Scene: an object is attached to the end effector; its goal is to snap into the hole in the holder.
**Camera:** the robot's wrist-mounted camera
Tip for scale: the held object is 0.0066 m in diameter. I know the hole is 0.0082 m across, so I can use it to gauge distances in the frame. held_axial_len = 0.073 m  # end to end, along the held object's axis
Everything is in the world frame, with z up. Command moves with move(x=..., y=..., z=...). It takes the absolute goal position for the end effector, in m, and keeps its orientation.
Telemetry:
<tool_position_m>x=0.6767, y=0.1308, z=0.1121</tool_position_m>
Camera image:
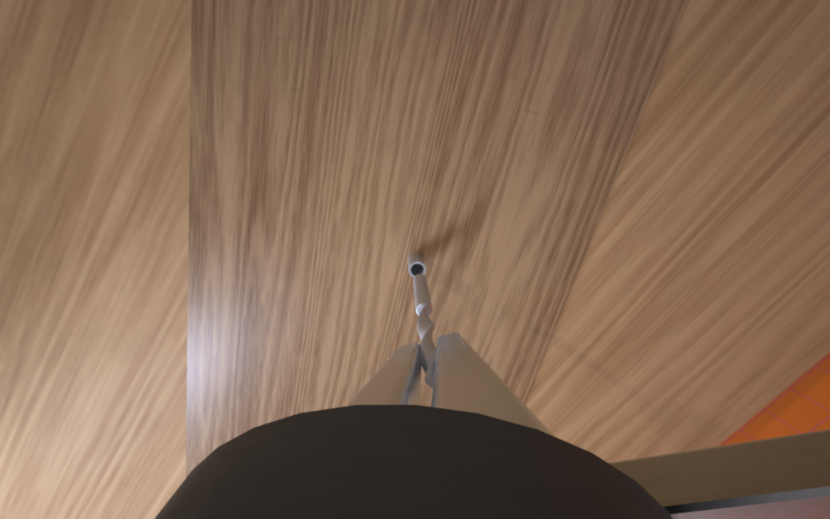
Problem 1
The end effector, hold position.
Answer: move(x=0.6767, y=0.1308, z=0.1121)
